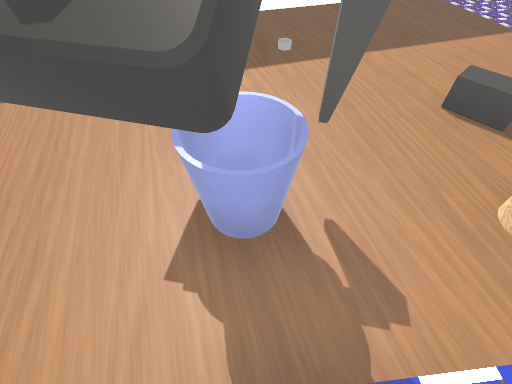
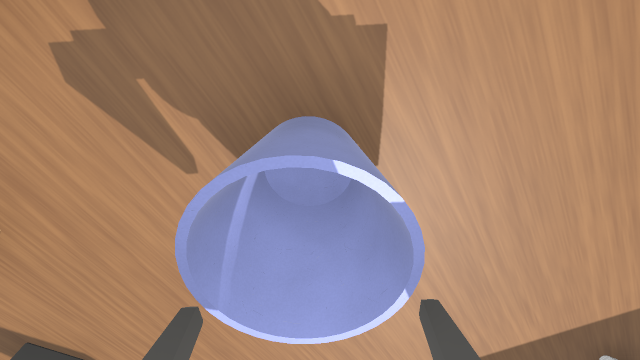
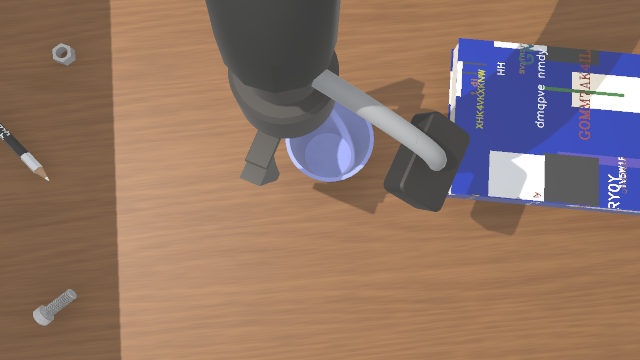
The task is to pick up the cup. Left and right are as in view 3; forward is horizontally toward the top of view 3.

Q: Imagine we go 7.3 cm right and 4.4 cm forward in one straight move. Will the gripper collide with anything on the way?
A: Yes
